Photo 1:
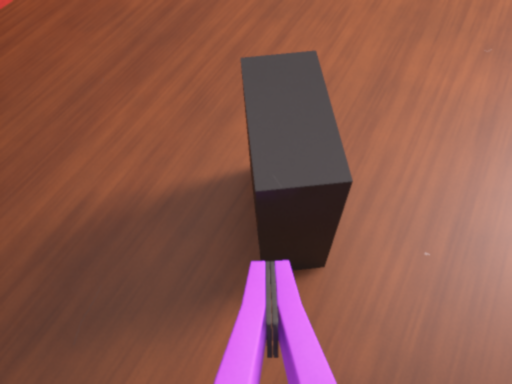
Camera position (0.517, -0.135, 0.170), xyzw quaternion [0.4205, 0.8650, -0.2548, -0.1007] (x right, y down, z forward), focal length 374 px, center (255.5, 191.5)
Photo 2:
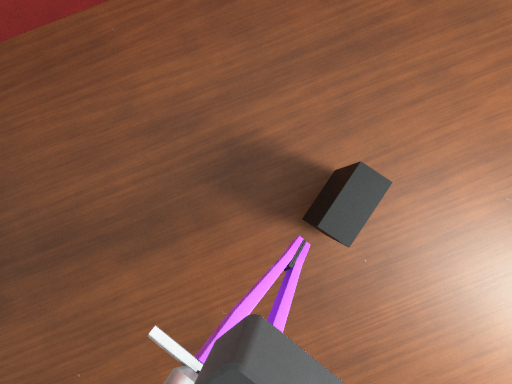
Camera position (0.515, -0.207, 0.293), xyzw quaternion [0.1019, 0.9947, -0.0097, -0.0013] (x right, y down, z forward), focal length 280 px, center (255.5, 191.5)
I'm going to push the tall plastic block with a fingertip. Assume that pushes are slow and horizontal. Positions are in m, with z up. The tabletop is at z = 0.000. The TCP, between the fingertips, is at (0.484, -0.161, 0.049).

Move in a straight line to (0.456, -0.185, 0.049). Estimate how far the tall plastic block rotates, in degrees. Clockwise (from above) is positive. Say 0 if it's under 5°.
9

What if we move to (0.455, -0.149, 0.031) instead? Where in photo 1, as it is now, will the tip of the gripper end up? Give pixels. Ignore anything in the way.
(339, 251)

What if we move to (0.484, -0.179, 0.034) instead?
(232, 261)

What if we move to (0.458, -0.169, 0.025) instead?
(293, 234)

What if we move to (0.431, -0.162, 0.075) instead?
(365, 122)

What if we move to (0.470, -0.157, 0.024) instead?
(301, 276)

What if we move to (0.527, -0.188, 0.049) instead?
(119, 327)

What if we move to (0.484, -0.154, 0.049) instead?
(287, 289)
